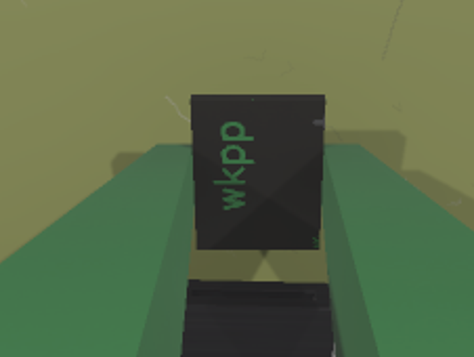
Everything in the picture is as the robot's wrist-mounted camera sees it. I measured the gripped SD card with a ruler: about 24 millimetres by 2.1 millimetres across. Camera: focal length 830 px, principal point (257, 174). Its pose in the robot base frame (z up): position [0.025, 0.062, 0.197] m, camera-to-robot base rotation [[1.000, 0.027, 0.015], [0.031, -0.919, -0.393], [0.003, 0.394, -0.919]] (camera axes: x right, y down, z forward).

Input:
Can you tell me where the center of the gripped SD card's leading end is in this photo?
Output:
(257, 247)

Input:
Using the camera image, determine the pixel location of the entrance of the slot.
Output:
(253, 293)

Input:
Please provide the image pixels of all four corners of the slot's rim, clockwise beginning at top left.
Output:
(192, 288), (314, 291), (315, 298), (191, 295)

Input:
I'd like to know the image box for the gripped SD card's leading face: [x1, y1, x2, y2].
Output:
[196, 244, 319, 250]

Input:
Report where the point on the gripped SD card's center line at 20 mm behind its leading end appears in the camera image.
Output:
(257, 156)

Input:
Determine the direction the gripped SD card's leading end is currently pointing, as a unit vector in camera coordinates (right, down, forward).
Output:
[0.00, 0.88, 0.47]

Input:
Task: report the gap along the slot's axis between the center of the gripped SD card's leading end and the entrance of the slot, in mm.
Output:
9.1

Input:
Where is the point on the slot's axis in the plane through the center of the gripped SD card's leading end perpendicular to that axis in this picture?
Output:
(254, 252)

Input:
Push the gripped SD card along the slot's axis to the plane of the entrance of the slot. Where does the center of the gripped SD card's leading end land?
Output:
(256, 287)

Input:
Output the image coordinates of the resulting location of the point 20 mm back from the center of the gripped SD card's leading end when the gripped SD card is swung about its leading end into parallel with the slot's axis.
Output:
(261, 152)

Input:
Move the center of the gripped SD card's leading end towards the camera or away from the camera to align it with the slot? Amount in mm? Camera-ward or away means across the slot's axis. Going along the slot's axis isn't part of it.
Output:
2.1 mm towards

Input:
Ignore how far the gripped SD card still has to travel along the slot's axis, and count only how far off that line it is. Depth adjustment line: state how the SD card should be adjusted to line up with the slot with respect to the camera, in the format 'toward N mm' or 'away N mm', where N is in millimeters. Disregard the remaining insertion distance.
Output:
toward 2.1 mm

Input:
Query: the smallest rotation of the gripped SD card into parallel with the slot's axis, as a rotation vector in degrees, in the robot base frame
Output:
[-5, 0, -2]

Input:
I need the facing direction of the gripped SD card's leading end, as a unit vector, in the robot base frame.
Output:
[0.03, -1.00, -0.09]

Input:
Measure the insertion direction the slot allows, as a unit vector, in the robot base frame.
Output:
[0.00, -1.00, 0.00]

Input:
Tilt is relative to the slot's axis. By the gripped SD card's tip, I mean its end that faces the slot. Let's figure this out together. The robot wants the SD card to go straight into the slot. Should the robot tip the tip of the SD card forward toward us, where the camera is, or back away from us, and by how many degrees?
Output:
Forward toward us, 5.1 degrees.

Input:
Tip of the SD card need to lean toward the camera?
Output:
Yes

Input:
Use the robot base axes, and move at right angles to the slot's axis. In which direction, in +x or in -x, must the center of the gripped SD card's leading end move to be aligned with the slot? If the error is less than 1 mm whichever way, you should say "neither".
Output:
neither

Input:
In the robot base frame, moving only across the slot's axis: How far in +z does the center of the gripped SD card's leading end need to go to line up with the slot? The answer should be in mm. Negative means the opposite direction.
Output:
2.1

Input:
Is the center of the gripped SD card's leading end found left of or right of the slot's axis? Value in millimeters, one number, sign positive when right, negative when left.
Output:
0.6

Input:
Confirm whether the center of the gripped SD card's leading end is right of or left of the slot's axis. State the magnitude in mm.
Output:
0.6 mm right
